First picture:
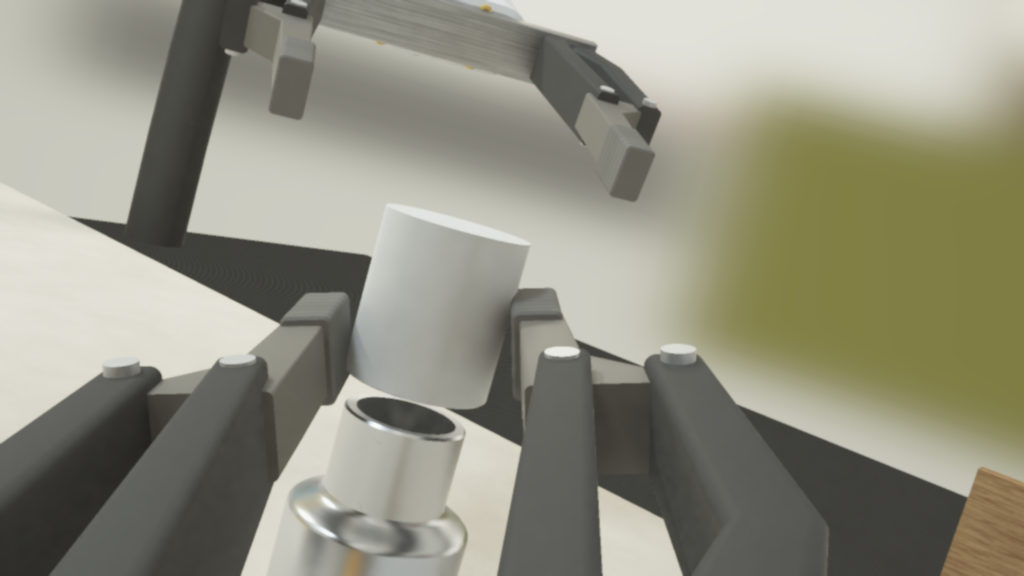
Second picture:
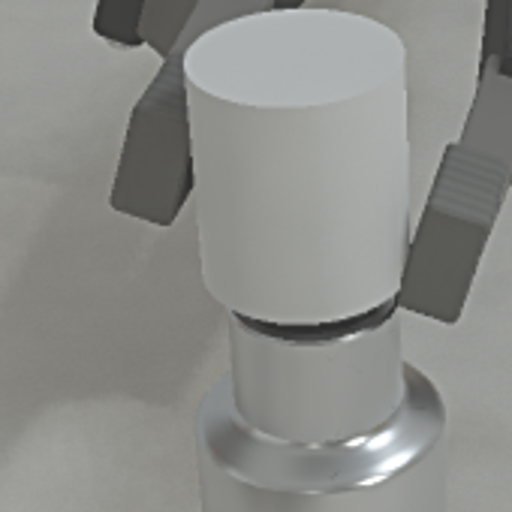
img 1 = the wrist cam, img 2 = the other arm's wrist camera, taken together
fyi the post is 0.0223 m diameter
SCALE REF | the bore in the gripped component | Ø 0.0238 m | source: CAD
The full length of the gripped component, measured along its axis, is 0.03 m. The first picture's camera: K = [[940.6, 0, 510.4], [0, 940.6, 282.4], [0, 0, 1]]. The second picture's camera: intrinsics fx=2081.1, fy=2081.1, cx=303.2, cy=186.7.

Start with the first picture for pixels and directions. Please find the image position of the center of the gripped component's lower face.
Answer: [415, 382]
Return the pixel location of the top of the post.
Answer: [406, 415]
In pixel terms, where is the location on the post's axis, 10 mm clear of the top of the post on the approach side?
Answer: [420, 362]
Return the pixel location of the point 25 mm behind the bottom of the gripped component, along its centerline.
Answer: [452, 249]
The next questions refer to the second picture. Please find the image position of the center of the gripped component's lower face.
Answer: [306, 267]
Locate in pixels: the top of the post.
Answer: [312, 294]
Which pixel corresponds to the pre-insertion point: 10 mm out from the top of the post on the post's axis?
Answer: [308, 227]
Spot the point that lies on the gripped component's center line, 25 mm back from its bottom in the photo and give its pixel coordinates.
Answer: [296, 91]
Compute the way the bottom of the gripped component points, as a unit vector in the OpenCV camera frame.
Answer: [0.05, 0.87, 0.50]
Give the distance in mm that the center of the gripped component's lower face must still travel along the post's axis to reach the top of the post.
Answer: 5.5 mm
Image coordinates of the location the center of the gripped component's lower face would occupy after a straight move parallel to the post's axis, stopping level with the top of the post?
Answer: [308, 304]
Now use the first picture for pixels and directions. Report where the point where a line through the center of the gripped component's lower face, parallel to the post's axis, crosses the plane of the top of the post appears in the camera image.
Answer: [407, 411]
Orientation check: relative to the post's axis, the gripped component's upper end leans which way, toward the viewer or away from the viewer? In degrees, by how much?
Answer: 0°
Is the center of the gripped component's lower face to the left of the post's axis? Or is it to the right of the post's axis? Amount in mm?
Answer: right, 0.1 mm
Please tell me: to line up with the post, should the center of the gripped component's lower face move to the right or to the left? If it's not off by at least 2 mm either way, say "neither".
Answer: neither
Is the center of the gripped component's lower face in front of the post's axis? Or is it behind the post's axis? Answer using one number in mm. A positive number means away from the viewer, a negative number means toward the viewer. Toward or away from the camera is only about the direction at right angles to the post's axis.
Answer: 2.3
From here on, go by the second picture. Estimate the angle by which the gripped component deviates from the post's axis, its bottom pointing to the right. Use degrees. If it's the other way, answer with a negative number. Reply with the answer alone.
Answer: 0
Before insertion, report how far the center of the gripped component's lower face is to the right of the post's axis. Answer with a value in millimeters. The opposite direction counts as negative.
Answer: -0.6
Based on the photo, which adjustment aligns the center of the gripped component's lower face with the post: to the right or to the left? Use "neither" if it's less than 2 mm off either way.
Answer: neither
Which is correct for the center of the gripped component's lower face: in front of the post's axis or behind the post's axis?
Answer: in front
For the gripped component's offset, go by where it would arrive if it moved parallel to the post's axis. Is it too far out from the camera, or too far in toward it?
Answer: Too far in toward the camera, 2.2 mm.
